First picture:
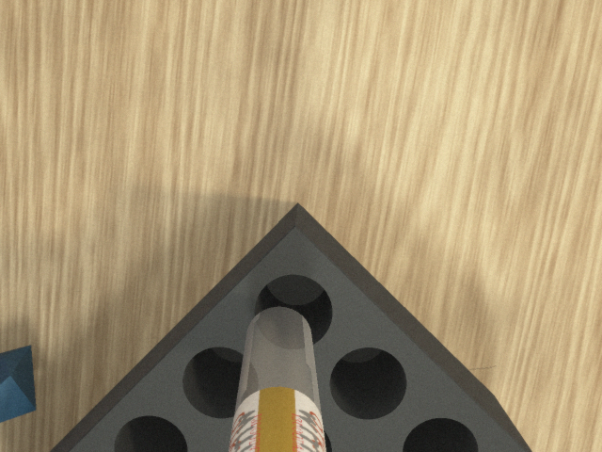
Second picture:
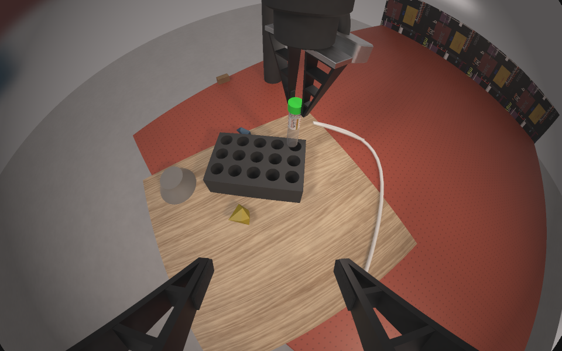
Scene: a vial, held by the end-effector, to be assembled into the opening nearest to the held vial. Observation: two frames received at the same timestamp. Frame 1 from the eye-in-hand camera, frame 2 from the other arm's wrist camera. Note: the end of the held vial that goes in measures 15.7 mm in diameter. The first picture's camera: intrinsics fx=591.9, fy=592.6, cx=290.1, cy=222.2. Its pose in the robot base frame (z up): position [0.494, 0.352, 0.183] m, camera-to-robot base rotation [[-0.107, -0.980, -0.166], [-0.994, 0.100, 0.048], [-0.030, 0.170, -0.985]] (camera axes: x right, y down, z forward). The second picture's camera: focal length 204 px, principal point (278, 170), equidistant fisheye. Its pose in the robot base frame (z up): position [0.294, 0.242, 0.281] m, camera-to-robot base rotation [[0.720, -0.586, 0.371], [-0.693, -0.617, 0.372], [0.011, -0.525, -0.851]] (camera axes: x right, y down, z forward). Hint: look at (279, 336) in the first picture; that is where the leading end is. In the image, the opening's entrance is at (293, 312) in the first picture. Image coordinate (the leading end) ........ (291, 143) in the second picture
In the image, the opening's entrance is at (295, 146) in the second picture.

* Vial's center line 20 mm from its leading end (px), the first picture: (278, 374)
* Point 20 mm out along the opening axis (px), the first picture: (291, 341)
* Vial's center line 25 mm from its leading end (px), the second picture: (293, 132)
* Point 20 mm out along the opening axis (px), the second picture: (296, 137)
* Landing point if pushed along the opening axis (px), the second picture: (291, 146)
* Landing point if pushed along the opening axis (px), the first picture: (280, 326)
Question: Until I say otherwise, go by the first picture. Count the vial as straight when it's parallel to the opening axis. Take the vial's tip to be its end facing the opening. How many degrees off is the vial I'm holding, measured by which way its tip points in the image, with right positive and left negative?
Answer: -3°
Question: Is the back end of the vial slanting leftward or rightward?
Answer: It slants rightward.
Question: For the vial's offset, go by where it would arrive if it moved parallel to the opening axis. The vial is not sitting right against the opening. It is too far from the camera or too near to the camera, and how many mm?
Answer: Too far from the camera, by 4.1 mm.
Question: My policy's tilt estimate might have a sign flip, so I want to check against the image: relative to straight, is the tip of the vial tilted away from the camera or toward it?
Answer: The tip is tilted toward the camera.
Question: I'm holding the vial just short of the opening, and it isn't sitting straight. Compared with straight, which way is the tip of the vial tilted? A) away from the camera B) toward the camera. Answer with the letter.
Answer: B
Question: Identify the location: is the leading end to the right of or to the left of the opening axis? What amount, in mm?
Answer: 2.9 mm left
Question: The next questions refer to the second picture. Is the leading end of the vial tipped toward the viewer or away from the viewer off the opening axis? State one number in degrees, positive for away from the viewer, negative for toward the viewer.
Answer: 3
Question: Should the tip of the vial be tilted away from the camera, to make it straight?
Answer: No
